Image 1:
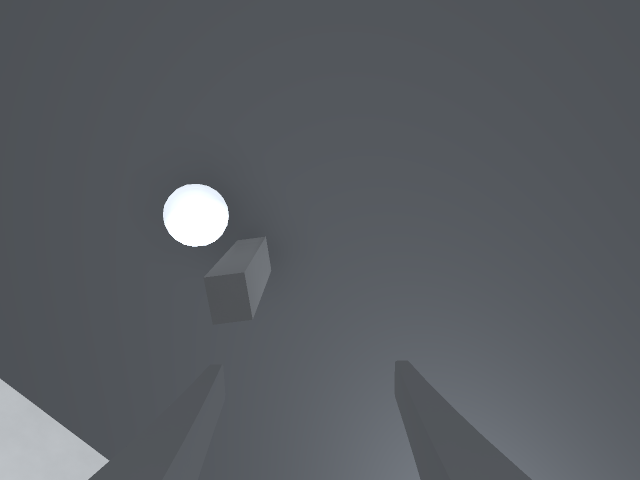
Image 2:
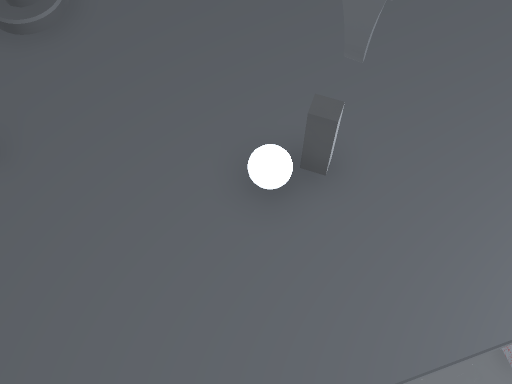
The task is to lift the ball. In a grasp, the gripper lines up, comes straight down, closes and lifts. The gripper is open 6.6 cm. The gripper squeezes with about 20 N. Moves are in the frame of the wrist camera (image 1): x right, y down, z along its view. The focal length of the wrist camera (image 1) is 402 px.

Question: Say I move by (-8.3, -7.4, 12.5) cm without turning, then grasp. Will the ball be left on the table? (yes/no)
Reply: no

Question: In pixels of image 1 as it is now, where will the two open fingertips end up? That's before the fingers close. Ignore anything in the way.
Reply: (147, 212) and (242, 210)

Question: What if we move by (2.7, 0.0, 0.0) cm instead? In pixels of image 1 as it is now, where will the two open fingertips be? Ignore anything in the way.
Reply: (293, 380) and (463, 376)

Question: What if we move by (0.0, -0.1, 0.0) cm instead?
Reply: (224, 377) and (394, 373)

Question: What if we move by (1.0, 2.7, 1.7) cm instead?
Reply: (257, 429) and (411, 425)

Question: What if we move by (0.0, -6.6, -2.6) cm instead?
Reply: (205, 203) and (409, 199)
